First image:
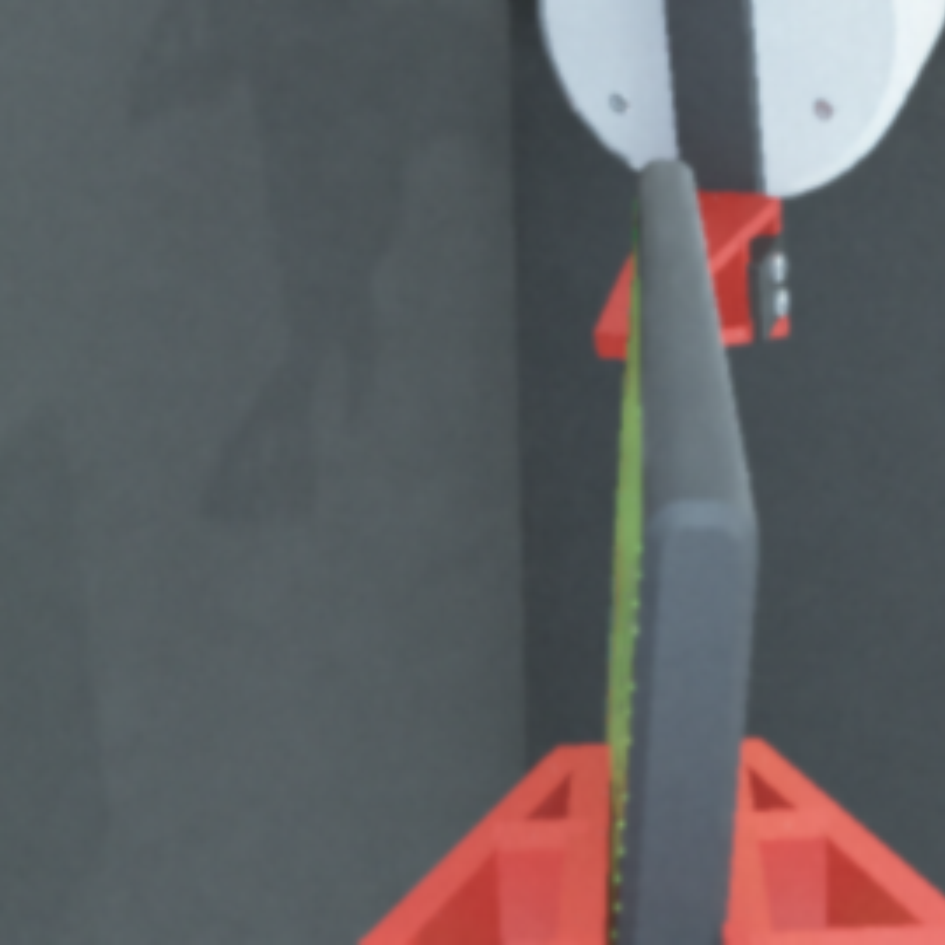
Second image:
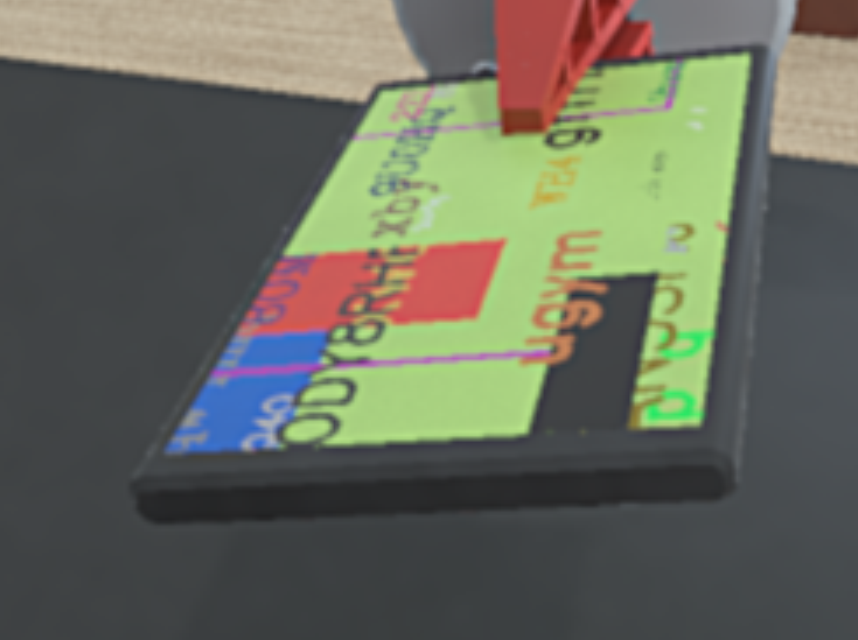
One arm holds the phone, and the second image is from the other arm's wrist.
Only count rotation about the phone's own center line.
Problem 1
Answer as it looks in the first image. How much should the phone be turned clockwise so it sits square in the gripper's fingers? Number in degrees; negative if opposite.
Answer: -5.1

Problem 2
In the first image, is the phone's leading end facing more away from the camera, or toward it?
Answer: Away
